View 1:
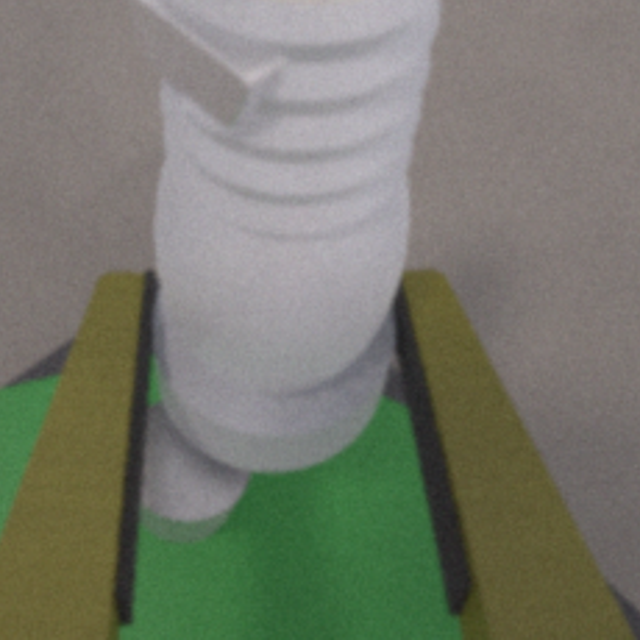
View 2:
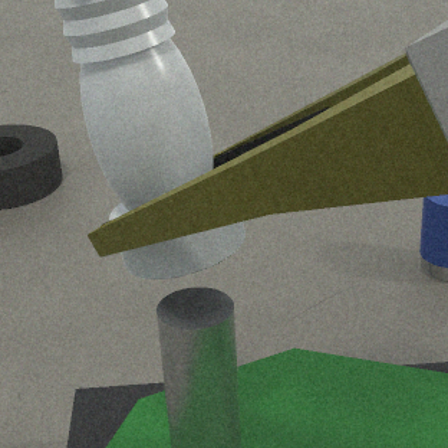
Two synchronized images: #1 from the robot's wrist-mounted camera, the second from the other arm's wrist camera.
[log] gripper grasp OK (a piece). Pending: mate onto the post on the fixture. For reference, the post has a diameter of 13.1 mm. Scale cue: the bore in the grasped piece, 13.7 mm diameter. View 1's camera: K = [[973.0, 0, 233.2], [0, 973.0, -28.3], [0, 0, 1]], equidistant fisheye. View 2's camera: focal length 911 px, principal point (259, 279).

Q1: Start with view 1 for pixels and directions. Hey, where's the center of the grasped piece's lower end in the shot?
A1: (270, 369)
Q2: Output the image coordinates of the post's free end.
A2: (186, 457)
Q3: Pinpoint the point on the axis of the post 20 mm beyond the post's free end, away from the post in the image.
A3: (191, 421)
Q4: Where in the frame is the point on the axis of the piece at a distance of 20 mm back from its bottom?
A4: (278, 262)
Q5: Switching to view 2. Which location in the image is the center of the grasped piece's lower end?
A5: (185, 249)
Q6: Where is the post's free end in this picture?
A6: (195, 307)
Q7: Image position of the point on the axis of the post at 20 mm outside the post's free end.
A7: (186, 200)
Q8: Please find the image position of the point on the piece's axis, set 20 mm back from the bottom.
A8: (153, 143)
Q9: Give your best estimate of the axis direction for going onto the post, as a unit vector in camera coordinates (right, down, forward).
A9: [0.03, 0.85, 0.52]
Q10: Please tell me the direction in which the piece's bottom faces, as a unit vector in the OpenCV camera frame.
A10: [0.23, 0.87, 0.44]
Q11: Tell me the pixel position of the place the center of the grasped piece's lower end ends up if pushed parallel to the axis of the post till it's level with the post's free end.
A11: (187, 273)
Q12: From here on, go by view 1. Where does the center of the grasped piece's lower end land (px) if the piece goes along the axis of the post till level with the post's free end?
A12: (265, 381)
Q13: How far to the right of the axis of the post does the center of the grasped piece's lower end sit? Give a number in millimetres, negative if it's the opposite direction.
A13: 7.9
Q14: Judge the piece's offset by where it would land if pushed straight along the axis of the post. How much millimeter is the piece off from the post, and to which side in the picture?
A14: 7.9 mm to the right
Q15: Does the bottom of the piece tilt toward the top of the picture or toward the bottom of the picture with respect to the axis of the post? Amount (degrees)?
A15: 12° down
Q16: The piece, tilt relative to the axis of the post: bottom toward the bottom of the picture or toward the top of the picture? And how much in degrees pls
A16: 12° down
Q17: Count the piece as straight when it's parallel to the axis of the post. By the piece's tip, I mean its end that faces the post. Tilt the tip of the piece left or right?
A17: Left
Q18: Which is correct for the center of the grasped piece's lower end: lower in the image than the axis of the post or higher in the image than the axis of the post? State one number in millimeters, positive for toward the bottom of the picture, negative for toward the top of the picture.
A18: -8.2
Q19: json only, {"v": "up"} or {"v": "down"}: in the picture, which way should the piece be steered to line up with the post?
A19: {"v": "down"}
